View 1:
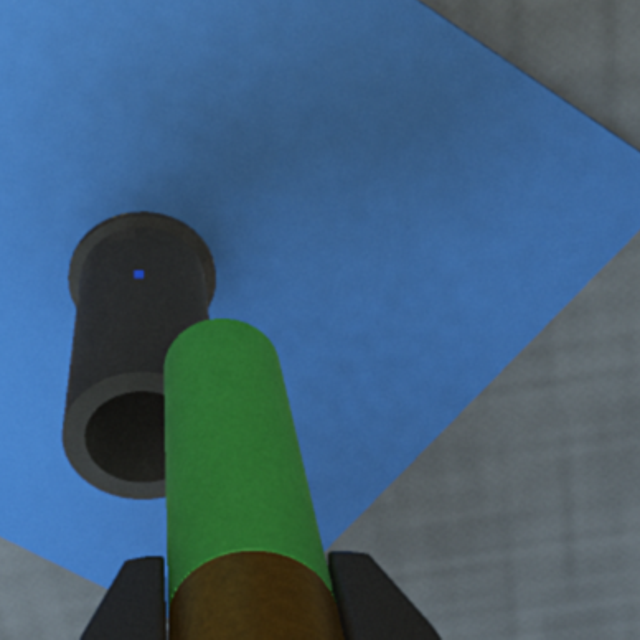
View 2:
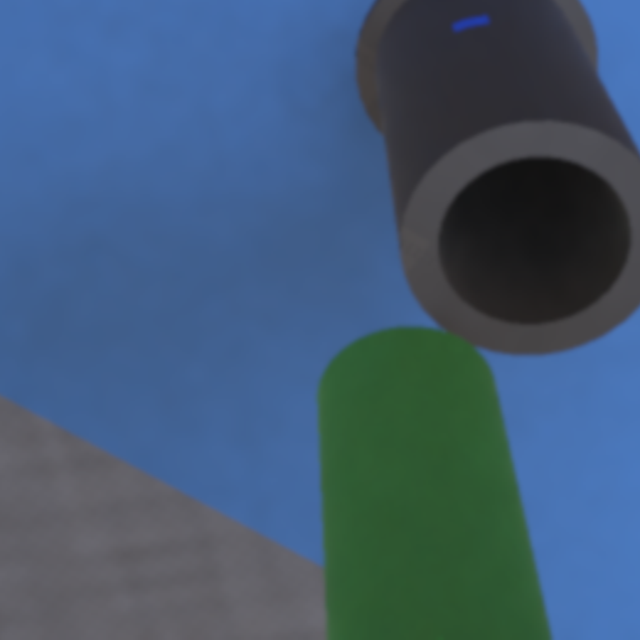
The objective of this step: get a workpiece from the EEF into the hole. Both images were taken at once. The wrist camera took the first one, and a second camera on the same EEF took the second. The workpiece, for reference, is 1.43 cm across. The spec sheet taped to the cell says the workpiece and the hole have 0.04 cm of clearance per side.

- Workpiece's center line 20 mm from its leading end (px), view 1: (237, 499)
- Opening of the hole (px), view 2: (534, 242)
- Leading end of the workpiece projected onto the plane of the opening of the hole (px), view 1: (220, 358)
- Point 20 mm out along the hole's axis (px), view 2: (593, 423)
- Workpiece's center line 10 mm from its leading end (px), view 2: (419, 497)
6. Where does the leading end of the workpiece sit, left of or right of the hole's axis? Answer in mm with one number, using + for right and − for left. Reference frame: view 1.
10.6
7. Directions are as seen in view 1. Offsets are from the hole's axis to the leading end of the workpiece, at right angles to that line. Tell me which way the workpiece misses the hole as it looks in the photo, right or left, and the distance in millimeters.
Right, 10.6 millimeters
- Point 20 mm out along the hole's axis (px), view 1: (142, 591)
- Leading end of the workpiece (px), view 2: (406, 392)
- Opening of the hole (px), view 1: (142, 437)
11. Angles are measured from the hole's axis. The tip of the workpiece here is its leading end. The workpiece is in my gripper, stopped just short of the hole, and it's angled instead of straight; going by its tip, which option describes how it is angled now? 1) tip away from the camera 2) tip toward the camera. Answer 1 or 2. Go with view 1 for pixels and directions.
1
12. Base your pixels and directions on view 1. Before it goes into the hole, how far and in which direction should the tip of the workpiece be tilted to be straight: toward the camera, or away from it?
6° toward the camera
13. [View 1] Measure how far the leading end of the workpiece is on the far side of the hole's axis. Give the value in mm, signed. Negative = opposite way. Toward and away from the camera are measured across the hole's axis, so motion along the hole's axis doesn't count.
-12.0
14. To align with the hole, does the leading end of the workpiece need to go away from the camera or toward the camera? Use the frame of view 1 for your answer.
Away
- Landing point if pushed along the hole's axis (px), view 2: (404, 378)
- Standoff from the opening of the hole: 1.7 mm
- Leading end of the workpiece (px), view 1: (221, 368)
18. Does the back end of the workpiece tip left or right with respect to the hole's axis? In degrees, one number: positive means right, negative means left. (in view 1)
-1
